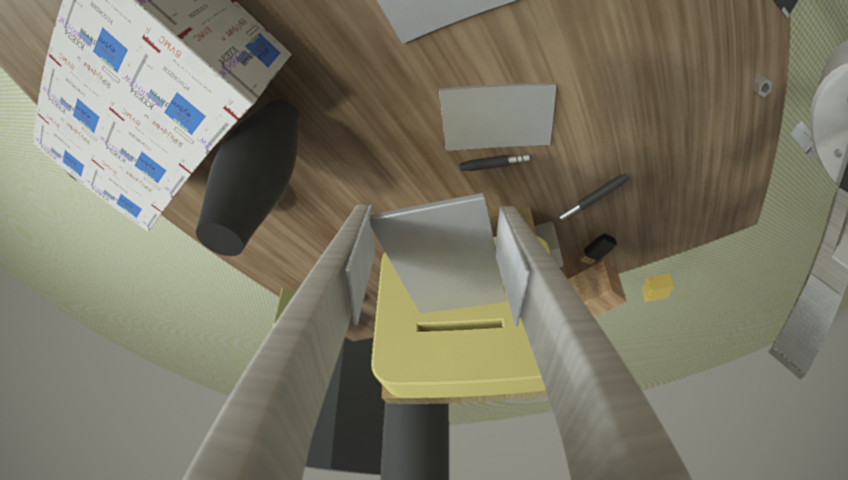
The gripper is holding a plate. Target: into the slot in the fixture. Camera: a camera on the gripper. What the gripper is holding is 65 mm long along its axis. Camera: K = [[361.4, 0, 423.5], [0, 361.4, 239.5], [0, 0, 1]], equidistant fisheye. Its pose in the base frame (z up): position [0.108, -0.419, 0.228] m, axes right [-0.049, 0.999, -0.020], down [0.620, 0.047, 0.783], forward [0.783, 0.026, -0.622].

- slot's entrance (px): (460, 325)
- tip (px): (462, 305)
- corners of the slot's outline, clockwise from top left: (417, 323), (502, 319), (503, 326), (417, 331)
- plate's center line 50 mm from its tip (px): (435, 235)
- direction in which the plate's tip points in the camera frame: [0.28, 0.66, 0.70]
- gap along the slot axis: 14.0 mm
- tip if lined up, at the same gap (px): (458, 313)
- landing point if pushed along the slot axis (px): (463, 318)
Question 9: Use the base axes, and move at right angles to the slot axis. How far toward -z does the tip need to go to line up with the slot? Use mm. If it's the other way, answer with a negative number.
-3.8
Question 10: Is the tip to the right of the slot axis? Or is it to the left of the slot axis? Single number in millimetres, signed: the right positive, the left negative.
+2.0
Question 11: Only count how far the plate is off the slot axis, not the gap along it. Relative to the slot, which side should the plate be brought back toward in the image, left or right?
Left
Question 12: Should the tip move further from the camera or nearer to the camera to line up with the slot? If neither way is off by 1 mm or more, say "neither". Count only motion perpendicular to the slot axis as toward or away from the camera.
nearer
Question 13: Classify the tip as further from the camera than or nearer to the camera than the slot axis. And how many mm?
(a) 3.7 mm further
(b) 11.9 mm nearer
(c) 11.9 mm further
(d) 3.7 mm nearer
a
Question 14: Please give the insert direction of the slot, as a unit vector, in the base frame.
[0.98, 0.18, 0.00]
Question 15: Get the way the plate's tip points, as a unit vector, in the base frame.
[0.94, 0.33, 0.07]
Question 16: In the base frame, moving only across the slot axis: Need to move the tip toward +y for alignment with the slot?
no
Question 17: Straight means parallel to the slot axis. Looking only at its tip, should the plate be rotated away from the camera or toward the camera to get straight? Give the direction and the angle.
Away from the camera, 5°
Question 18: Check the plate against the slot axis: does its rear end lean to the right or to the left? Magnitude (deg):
left, 9°
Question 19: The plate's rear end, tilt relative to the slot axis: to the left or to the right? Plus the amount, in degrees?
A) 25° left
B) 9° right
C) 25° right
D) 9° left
D
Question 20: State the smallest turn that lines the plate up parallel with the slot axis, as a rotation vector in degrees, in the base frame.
[-1, 4, -9]
